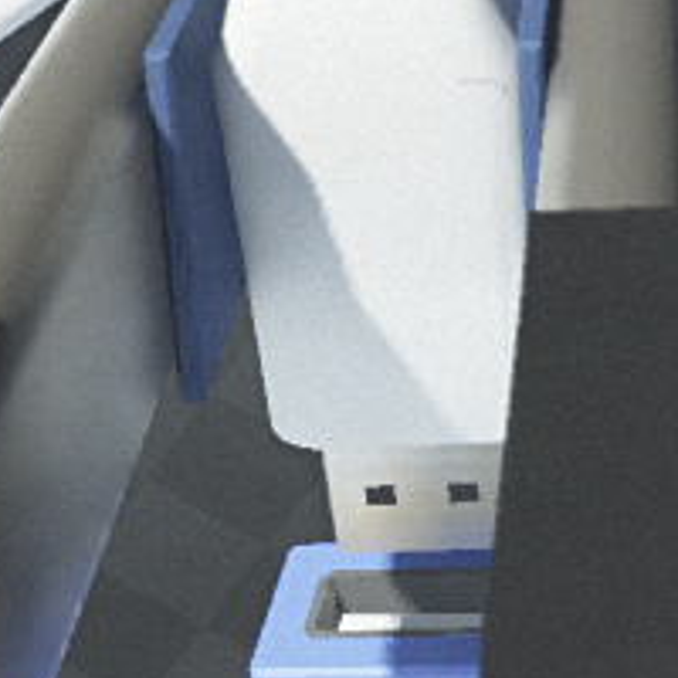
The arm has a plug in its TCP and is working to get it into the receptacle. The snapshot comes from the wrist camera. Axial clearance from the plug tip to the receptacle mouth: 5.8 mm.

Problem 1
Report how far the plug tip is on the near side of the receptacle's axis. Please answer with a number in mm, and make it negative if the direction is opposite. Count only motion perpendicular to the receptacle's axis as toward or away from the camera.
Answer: -0.2
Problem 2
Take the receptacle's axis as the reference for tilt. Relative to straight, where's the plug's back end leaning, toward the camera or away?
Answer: It's leaning toward the camera.
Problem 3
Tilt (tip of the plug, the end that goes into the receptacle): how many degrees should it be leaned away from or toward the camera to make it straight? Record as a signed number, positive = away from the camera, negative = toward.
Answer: -8°
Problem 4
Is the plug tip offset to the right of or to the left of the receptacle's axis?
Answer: right
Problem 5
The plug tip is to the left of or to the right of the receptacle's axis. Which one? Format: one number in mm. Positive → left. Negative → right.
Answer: -2.3
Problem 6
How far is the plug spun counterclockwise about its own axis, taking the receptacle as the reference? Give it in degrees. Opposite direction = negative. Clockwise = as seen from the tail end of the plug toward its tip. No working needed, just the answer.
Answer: 6
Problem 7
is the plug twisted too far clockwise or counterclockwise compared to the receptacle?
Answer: counterclockwise
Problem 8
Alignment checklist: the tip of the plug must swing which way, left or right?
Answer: right
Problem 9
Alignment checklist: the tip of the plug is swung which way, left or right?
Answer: left
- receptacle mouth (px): (411, 602)
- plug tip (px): (431, 526)
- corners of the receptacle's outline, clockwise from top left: (329, 578), (508, 574), (496, 628), (313, 631)
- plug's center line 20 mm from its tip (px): (405, 306)
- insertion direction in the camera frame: [0.11, 0.88, 0.47]
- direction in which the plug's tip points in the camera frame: [0.01, 0.81, 0.58]
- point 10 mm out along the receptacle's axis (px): (386, 487)
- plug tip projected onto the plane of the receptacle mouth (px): (445, 591)
